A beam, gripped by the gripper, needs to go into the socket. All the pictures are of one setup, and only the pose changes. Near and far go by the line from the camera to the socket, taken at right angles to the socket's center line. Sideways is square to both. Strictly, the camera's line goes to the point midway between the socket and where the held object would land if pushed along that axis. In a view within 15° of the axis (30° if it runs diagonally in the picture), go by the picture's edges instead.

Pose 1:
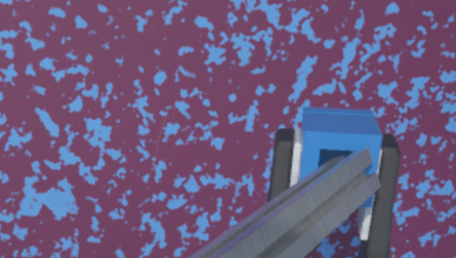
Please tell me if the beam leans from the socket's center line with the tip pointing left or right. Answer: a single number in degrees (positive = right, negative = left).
21

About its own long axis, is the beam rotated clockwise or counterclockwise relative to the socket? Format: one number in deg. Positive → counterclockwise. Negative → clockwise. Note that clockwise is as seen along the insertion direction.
26

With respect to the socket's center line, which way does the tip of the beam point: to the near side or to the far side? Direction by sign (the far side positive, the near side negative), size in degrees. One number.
8
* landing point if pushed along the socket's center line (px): [354, 167]

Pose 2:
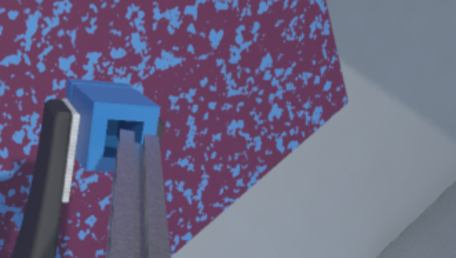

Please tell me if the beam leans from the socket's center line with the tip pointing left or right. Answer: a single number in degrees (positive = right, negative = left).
20

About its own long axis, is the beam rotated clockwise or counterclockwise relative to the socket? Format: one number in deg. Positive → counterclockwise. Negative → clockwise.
-2

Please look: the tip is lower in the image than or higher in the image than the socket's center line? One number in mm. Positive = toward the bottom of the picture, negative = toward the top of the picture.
0

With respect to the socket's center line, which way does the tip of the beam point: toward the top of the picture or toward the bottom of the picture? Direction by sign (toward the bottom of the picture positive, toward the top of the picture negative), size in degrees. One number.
3
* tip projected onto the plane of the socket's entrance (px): [123, 139]

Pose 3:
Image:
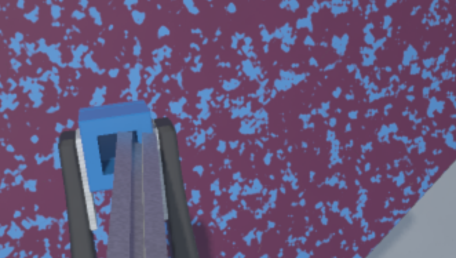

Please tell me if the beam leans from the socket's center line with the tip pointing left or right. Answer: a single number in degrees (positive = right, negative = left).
3

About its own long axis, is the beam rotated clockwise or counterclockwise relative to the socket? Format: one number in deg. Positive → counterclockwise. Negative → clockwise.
-10

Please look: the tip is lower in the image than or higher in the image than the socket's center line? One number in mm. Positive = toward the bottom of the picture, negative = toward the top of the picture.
-1

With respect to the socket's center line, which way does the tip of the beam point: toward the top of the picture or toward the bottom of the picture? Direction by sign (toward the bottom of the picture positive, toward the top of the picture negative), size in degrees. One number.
-6
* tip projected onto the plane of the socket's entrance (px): [135, 150]

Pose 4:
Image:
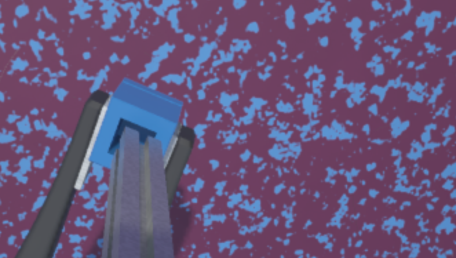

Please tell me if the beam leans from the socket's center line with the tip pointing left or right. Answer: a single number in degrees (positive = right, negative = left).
-6

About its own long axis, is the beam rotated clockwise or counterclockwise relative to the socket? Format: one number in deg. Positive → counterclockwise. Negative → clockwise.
-1
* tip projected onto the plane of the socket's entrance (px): [139, 143]

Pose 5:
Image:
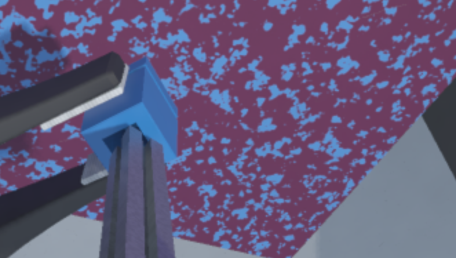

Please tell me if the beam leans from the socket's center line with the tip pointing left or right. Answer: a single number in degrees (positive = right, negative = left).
-1

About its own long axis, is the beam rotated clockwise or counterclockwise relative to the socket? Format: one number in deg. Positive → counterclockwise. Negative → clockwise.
29

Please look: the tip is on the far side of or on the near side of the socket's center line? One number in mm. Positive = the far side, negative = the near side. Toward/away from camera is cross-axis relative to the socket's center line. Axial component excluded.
-2

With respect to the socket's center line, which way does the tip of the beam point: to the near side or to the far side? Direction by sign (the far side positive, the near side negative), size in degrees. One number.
15
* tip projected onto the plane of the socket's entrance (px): [137, 141]

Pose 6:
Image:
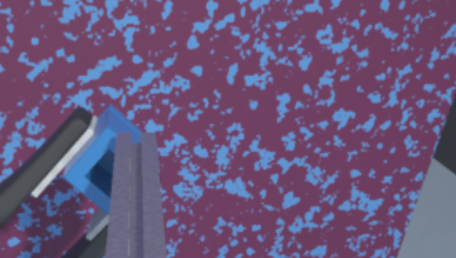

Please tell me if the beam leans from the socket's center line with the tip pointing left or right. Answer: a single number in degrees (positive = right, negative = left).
0

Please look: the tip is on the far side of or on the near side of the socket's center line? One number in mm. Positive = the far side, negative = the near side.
-9

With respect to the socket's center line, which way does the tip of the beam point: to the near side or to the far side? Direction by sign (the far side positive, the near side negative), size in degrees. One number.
0
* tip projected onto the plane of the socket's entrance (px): [136, 143]

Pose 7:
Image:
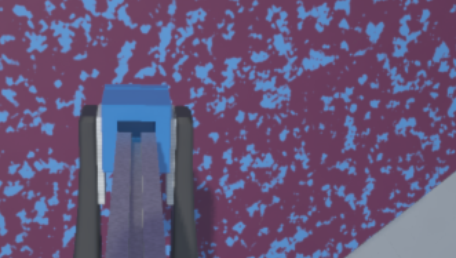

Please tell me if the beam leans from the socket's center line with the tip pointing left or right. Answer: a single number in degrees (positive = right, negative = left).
0

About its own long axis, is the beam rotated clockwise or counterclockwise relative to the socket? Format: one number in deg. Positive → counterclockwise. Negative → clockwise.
0

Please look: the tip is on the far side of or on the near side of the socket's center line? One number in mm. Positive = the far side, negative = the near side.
0

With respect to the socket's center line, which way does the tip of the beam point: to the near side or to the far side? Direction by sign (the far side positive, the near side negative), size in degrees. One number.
0
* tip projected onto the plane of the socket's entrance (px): [136, 140]
